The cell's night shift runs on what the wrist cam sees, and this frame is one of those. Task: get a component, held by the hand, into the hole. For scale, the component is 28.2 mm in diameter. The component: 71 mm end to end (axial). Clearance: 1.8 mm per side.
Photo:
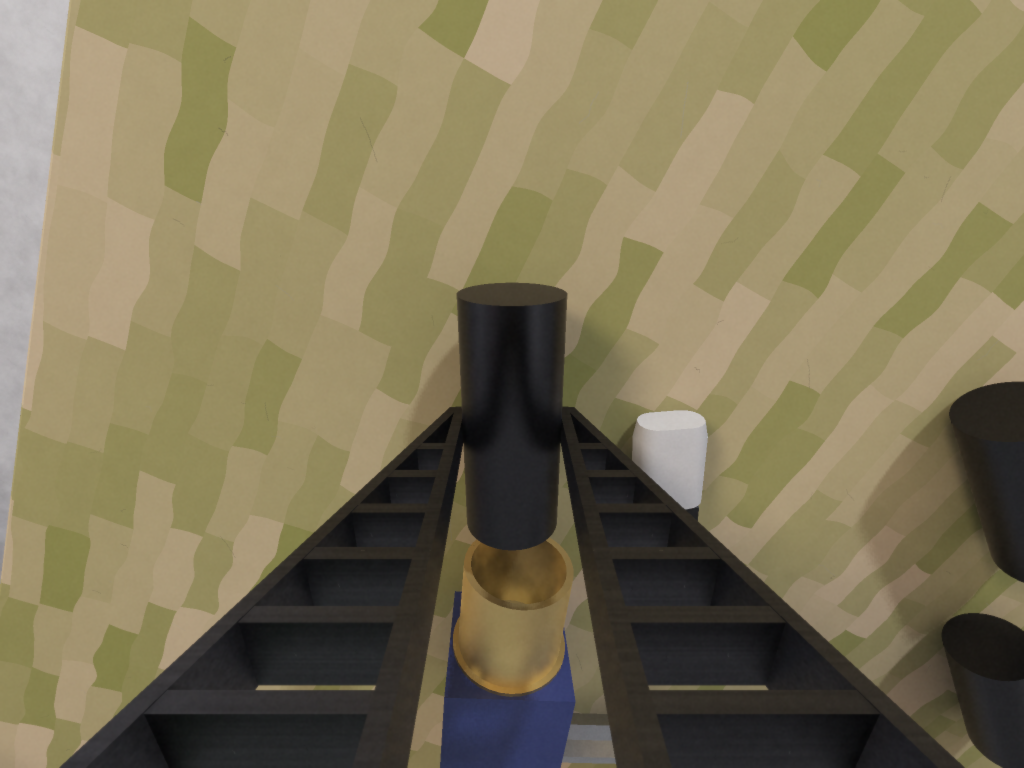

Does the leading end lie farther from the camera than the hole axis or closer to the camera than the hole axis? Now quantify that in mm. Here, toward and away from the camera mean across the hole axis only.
2 mm closer
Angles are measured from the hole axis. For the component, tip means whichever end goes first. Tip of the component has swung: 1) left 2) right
2
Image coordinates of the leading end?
(512,518)
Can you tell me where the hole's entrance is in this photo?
(519,564)
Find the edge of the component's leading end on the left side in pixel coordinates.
(467,515)
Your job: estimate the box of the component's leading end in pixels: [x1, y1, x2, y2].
[467, 491, 556, 550]
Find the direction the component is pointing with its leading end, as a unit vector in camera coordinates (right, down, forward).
[0.00, 0.92, 0.39]
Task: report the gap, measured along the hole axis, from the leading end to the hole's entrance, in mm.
20
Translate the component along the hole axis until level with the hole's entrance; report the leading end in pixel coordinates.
(506,566)
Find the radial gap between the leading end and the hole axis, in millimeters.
4
